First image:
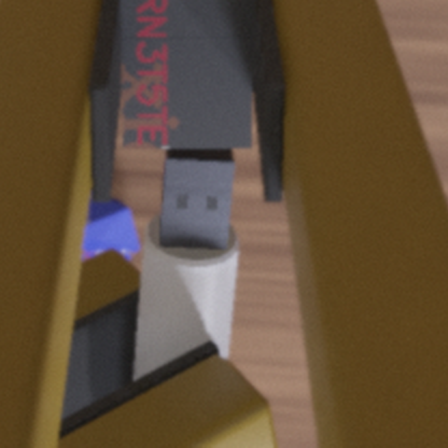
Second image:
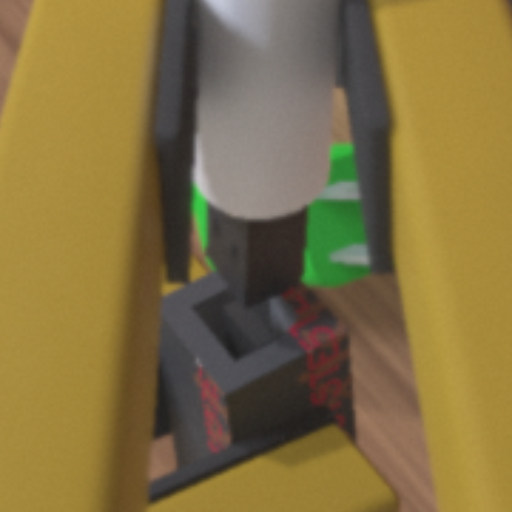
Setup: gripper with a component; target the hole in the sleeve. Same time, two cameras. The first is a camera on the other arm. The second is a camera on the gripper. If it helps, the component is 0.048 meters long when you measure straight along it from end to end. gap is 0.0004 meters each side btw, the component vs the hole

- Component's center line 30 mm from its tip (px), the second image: (267, 22)
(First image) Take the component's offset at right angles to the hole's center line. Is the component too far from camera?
Yes
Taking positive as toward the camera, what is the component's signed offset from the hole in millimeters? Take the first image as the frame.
-2.3 mm
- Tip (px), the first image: (199, 144)
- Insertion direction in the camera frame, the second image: [0.09, 0.86, 0.50]
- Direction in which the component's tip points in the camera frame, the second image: [-0.02, 0.85, 0.52]
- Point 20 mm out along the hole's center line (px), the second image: (229, 155)
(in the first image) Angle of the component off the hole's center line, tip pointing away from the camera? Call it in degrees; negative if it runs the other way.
-5
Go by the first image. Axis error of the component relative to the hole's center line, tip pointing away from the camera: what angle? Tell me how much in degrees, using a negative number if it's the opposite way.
-5
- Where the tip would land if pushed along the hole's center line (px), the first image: (199, 117)
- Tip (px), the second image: (257, 271)
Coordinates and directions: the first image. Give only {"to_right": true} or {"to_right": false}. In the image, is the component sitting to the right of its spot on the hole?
{"to_right": true}
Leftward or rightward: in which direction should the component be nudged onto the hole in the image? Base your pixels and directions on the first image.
Leftward
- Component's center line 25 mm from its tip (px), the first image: (184, 325)
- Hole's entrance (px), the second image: (248, 315)
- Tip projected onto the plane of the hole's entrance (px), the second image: (260, 296)
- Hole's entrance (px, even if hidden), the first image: (187, 125)
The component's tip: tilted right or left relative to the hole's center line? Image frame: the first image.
Right
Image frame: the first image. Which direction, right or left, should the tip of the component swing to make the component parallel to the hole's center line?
Left
